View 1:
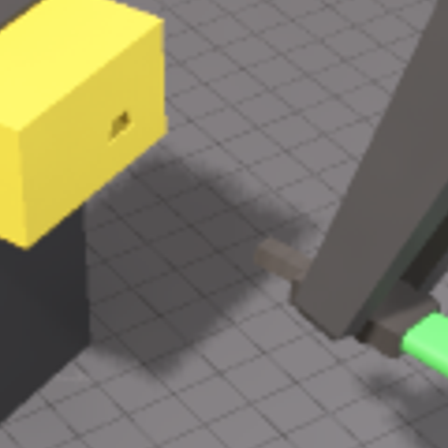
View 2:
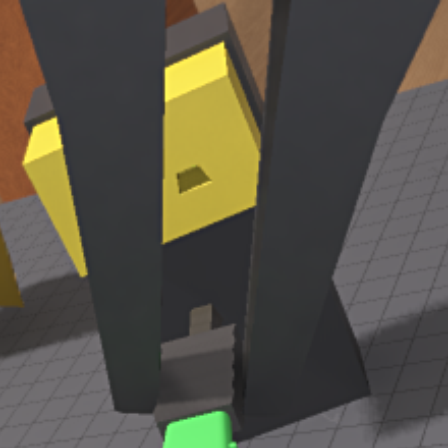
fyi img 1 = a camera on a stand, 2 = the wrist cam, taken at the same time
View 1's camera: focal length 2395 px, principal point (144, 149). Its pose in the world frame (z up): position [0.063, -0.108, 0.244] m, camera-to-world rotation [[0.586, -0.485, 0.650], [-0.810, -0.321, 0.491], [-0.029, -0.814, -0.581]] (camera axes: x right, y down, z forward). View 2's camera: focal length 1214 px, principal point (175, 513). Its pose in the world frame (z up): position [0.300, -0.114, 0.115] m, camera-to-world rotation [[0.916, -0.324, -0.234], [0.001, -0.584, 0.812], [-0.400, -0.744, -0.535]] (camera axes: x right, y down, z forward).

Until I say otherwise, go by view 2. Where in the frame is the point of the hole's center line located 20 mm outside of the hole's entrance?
(192, 233)

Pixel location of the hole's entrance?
(191, 178)

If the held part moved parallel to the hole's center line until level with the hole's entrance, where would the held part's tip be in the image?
(201, 238)

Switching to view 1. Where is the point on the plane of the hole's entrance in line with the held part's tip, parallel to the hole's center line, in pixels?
(113, 187)

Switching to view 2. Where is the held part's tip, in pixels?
(204, 313)

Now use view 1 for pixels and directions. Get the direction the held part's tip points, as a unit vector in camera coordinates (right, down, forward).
[-0.77, -0.40, 0.50]

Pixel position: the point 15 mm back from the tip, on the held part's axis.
(353, 296)

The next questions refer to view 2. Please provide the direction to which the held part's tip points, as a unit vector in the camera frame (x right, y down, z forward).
[0.04, -0.65, 0.76]

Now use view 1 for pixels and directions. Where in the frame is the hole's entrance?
(120, 125)

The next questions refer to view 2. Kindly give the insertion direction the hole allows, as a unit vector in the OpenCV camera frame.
[0.00, -0.58, 0.81]

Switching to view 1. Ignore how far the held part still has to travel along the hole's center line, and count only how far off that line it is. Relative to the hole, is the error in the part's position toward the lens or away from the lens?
Away from the lens

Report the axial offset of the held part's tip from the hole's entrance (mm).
25.0 mm

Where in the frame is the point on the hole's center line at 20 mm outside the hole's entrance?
(240, 172)

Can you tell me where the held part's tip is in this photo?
(262, 248)

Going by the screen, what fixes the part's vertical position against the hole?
Bring it higher

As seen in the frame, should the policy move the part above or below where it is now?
Above

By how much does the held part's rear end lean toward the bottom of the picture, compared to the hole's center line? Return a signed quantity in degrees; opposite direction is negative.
5

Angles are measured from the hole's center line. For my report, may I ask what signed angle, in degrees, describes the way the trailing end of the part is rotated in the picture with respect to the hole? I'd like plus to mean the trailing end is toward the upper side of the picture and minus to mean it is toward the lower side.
-5°

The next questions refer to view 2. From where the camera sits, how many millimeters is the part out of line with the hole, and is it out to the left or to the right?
1.2 mm, to the right
